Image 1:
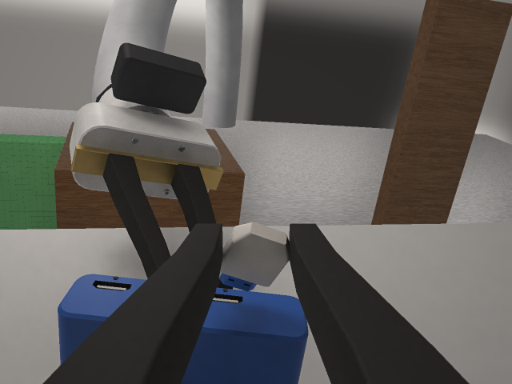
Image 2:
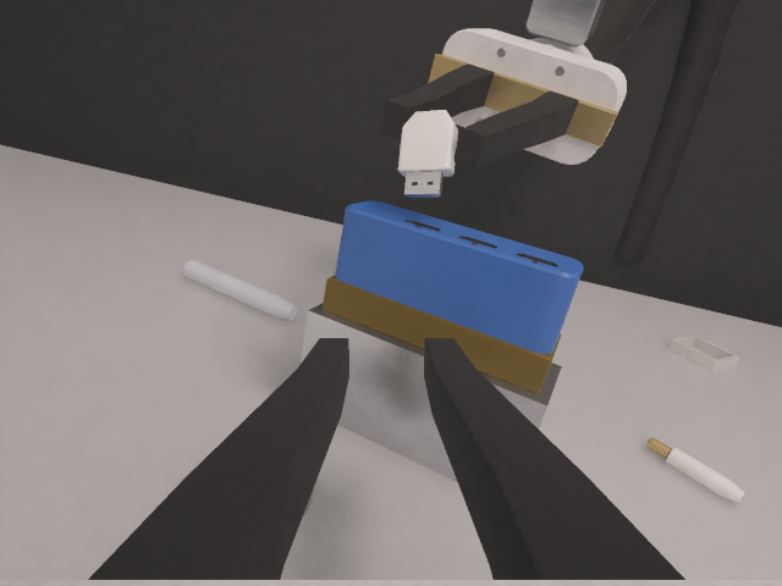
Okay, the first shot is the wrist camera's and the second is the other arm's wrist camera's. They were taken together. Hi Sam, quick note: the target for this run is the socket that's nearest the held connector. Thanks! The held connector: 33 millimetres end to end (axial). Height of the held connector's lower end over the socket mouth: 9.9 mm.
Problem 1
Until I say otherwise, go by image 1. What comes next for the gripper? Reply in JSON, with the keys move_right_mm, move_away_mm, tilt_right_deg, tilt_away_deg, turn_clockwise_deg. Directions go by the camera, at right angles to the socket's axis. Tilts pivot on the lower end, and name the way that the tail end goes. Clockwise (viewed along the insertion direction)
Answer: {"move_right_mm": -3.9, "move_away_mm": 3.3, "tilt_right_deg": -15, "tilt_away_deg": 24, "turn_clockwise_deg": 0}
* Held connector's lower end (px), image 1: (236, 283)
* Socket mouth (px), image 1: (224, 298)
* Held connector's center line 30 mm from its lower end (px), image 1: (265, 238)
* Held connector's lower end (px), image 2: (423, 196)
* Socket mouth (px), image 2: (423, 225)
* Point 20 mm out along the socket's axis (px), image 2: (435, 172)
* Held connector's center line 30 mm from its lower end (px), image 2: (431, 121)
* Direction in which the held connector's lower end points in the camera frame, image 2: [-0.11, 0.99, -0.09]
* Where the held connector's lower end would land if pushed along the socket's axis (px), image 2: (417, 221)
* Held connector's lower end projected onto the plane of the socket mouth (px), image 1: (233, 304)
